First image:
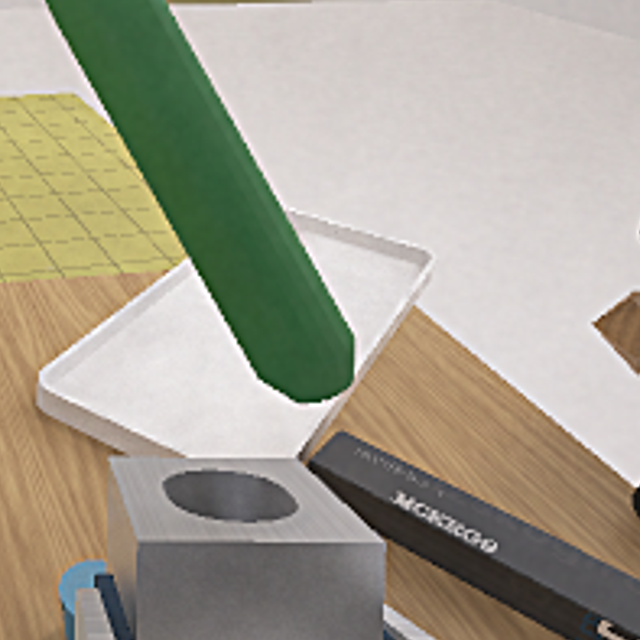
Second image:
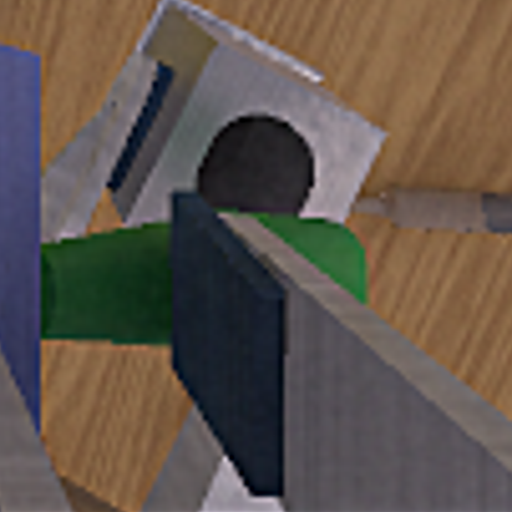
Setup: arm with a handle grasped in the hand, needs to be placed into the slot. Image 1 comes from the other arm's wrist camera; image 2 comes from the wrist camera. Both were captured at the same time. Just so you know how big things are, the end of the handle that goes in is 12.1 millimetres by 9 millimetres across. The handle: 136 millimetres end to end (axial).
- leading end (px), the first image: (323, 390)
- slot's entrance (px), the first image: (228, 493)
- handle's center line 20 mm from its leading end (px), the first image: (231, 228)
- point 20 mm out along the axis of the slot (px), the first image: (232, 316)
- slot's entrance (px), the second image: (254, 179)
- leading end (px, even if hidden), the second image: (334, 273)
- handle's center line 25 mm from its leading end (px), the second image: (285, 276)
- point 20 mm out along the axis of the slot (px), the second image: (294, 226)
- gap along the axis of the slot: 12.7 mm
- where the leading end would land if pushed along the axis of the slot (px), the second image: (306, 240)
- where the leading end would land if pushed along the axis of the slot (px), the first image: (320, 506)

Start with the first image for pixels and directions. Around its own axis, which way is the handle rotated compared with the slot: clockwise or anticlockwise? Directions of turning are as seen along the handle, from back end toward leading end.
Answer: anticlockwise

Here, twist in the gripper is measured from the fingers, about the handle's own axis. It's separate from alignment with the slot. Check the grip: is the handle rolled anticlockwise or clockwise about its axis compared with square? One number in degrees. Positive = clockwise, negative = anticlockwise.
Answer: 4

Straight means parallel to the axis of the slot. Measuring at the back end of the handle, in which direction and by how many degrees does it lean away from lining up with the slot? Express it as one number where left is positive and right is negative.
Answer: +29°

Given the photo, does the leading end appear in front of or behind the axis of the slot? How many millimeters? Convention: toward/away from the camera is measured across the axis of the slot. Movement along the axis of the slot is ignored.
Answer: 0.9 mm in front

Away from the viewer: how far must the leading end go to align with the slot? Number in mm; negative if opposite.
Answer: 0.9
